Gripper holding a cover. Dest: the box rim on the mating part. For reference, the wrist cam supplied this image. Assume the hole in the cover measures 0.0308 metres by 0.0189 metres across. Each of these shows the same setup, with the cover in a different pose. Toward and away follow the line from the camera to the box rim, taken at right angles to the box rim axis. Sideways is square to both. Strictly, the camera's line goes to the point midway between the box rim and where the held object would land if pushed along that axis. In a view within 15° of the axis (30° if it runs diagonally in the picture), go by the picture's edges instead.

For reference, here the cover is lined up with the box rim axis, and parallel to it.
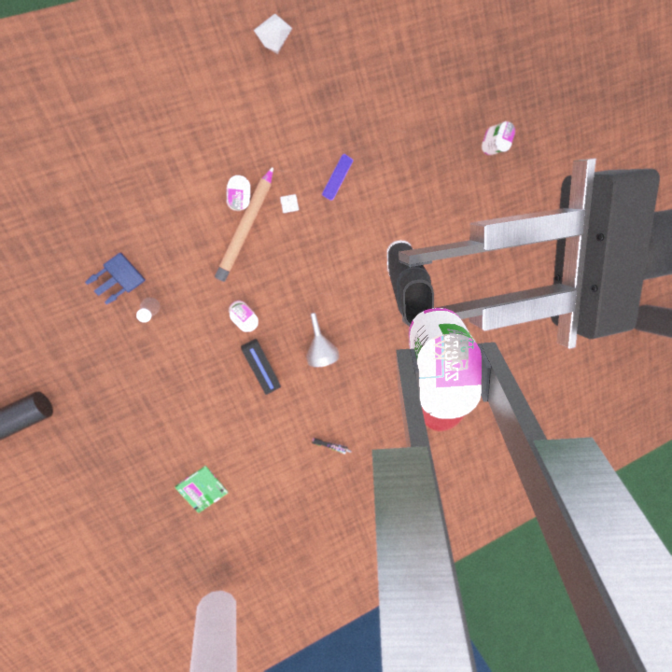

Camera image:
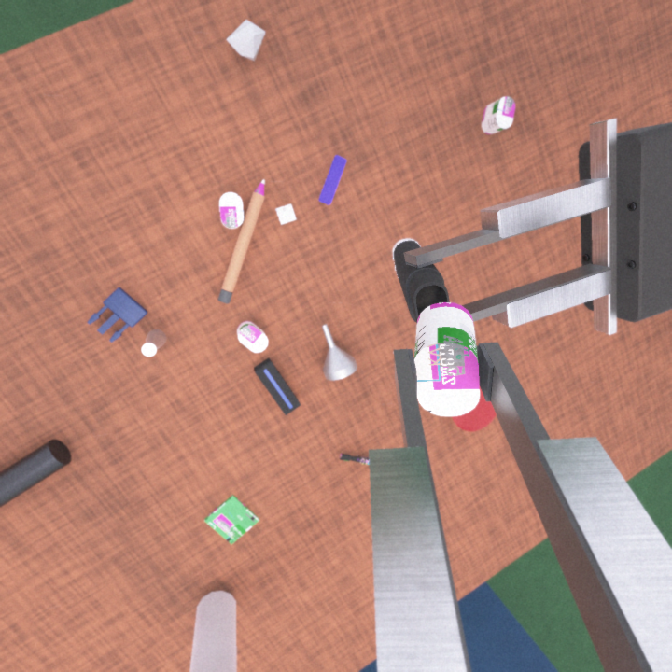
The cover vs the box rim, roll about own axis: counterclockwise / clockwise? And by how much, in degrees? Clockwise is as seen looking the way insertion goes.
clockwise, 3.4°
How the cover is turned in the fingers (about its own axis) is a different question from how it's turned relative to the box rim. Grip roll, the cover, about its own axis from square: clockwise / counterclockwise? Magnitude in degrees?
counterclockwise, 4.9°
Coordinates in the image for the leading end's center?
(445, 337)
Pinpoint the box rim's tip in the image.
(433, 310)
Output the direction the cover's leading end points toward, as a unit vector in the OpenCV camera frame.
[0.20, -0.55, 0.81]

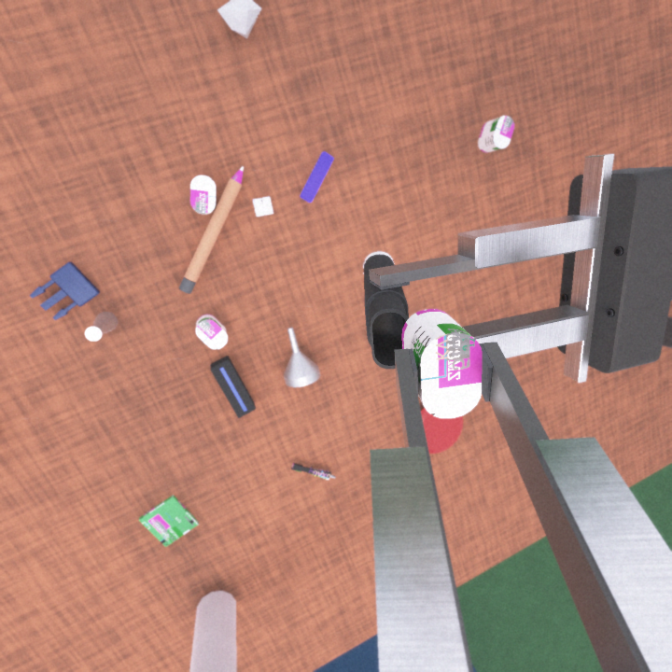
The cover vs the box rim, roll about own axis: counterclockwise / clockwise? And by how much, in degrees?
0.0°
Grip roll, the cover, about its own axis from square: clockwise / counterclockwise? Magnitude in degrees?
0.0°
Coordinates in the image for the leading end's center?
(428, 347)
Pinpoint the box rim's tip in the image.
(390, 339)
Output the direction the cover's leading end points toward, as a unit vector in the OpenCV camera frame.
[-0.09, -0.35, 0.93]

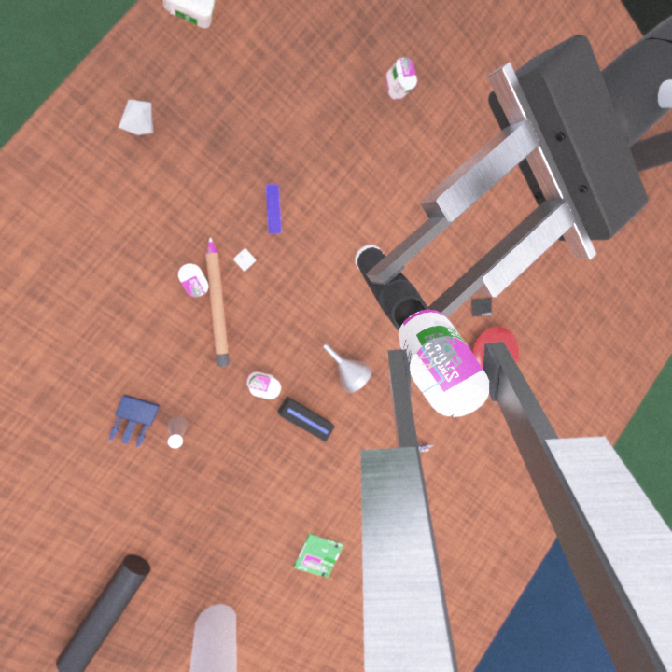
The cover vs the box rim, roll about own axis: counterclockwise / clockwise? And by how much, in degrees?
clockwise, 0.6°
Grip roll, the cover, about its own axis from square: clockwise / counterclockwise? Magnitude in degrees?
counterclockwise, 29.0°
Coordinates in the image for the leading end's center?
(432, 345)
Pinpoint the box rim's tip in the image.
(415, 321)
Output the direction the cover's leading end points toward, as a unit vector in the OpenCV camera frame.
[-0.01, -0.38, 0.92]

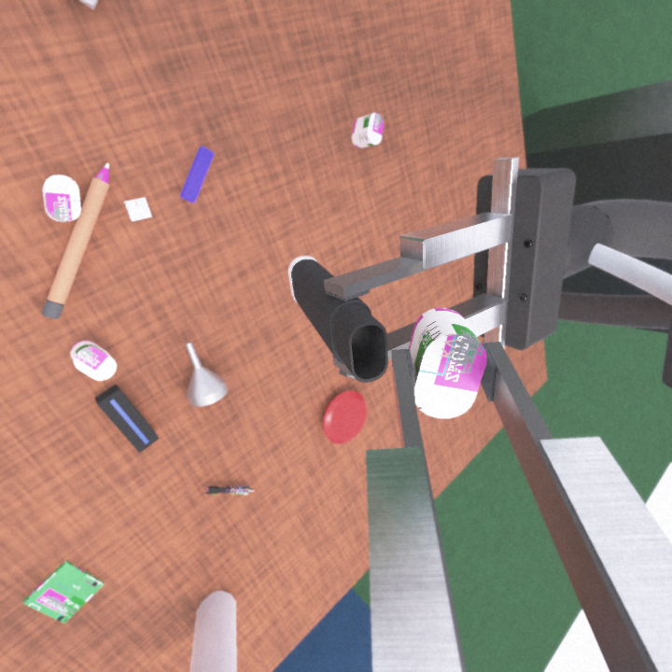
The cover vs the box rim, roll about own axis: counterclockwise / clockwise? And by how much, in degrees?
clockwise, 15.7°
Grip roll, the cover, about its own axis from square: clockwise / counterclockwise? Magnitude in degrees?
clockwise, 15.7°
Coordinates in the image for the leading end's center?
(436, 346)
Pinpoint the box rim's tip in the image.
(369, 352)
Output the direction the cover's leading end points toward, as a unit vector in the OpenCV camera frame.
[0.06, -0.37, 0.93]

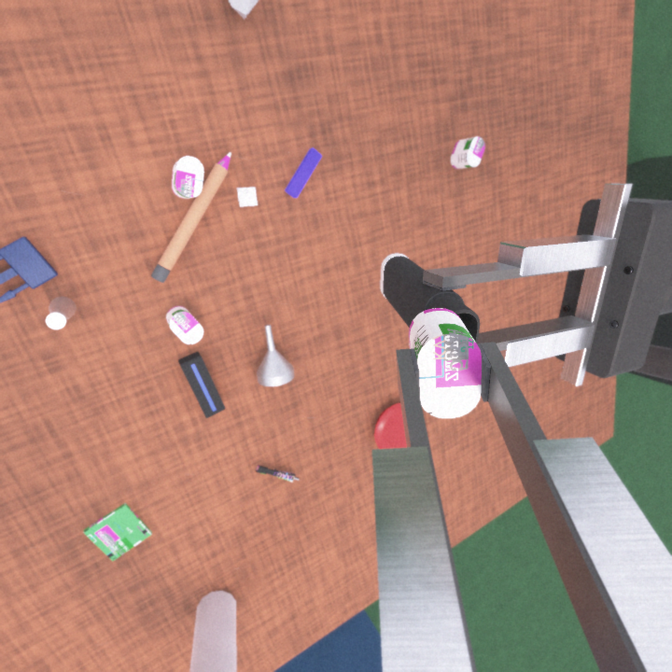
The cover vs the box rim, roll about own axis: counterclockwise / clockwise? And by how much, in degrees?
counterclockwise, 6.5°
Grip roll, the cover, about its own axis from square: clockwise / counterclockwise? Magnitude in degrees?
0.0°
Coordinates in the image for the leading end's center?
(436, 346)
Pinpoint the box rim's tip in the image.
(460, 339)
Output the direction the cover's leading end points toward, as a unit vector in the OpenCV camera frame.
[0.06, -0.37, 0.93]

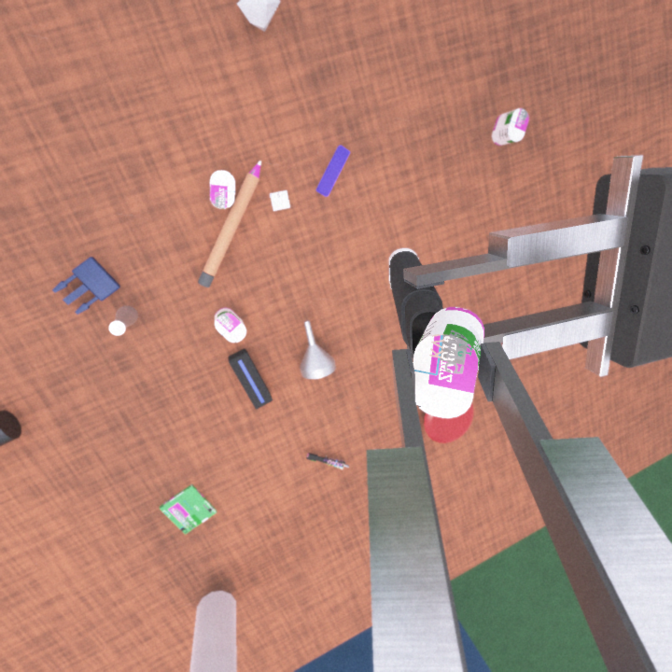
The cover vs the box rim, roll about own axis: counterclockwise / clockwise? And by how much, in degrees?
clockwise, 7.4°
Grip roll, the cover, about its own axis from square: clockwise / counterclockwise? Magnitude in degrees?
clockwise, 7.5°
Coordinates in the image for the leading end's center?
(453, 345)
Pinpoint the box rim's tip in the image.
(428, 337)
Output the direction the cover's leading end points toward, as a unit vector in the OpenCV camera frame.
[0.37, -0.39, 0.84]

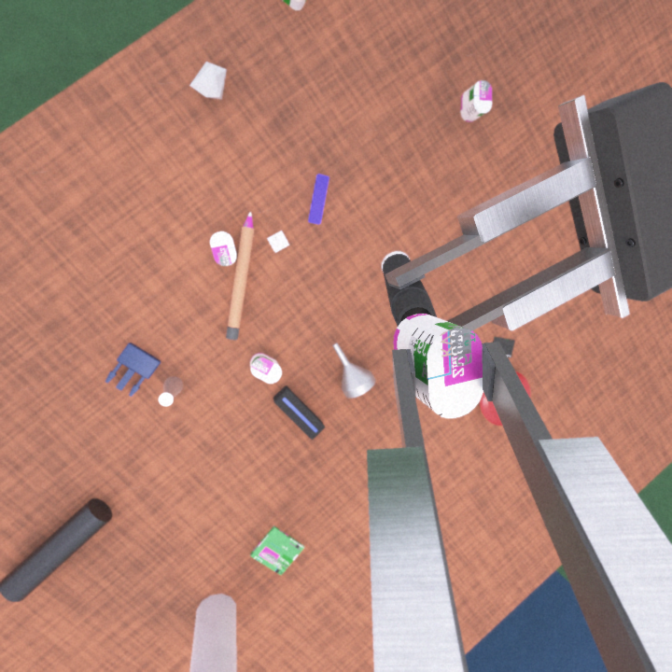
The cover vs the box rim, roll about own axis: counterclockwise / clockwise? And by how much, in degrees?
clockwise, 17.7°
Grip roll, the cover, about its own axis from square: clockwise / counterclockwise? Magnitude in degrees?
counterclockwise, 1.1°
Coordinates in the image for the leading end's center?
(418, 353)
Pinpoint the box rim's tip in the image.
(420, 332)
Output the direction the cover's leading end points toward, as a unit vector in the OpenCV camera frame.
[-0.28, -0.22, 0.93]
